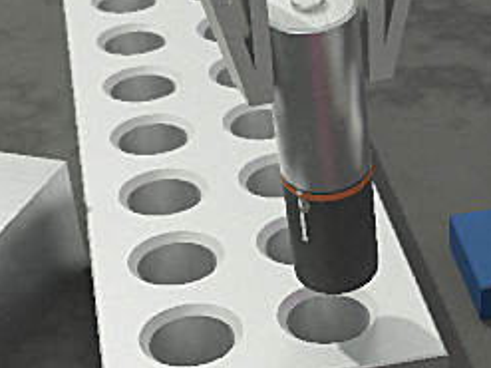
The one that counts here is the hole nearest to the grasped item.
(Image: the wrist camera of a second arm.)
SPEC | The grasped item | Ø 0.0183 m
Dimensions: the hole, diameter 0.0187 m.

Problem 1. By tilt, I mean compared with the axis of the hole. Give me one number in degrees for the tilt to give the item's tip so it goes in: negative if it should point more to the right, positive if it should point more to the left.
+2°

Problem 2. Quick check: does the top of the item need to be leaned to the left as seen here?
No.

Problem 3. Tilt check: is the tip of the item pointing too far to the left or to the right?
right

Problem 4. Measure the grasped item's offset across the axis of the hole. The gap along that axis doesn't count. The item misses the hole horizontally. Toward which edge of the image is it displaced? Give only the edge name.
right

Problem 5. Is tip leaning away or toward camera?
away

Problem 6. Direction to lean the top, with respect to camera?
Away from the camera.

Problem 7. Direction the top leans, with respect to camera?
Toward the camera.
